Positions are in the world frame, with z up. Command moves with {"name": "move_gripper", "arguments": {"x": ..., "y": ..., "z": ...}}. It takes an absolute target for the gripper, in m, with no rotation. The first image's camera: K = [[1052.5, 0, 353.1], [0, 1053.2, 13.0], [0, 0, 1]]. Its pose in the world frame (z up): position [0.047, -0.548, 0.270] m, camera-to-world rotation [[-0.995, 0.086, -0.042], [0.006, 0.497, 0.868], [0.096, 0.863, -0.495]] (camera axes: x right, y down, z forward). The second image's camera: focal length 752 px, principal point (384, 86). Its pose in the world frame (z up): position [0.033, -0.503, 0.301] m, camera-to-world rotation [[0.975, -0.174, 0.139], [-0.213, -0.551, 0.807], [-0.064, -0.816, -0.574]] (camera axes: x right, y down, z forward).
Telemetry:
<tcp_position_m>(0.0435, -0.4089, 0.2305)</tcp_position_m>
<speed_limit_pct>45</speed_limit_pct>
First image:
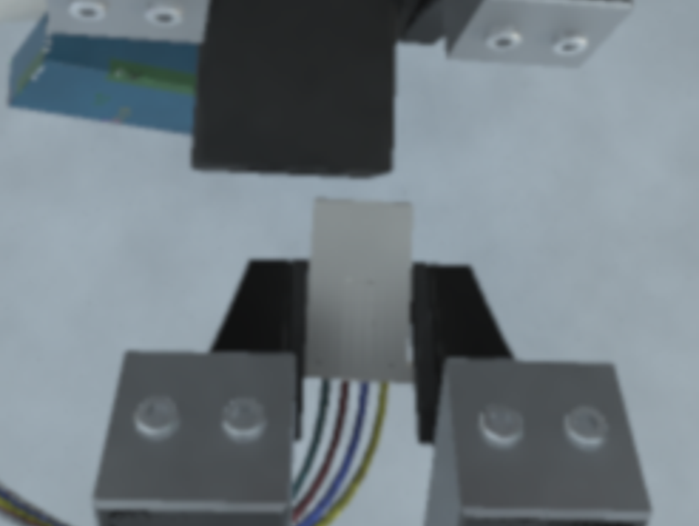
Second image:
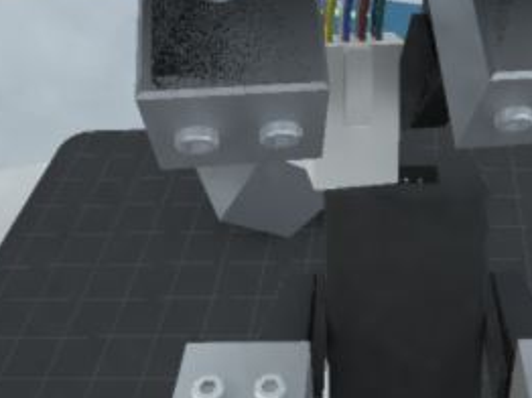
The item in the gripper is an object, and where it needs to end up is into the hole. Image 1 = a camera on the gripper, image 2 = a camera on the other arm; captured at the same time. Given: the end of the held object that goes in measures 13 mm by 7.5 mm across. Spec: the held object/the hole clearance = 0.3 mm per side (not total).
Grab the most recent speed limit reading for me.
45%
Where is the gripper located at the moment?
(0.0435, -0.4089, 0.2305)
